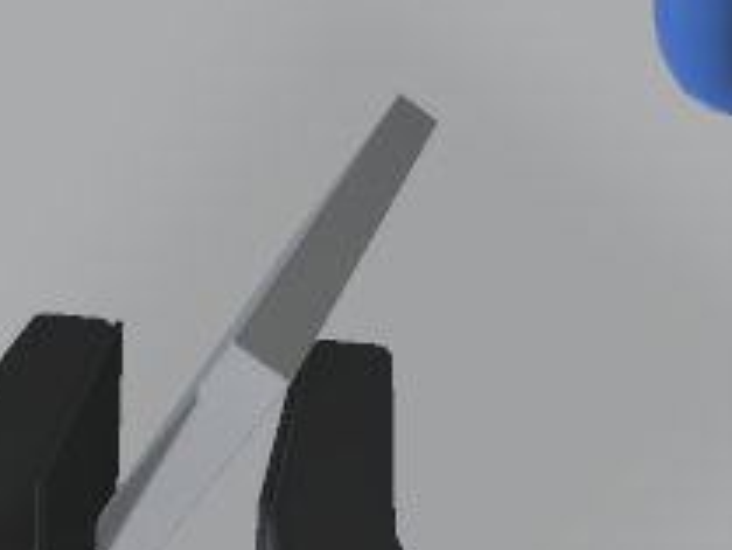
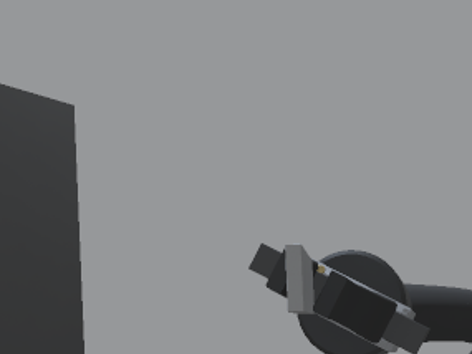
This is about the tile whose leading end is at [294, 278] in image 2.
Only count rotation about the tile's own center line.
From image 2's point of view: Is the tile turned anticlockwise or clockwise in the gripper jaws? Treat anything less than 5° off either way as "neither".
Anticlockwise
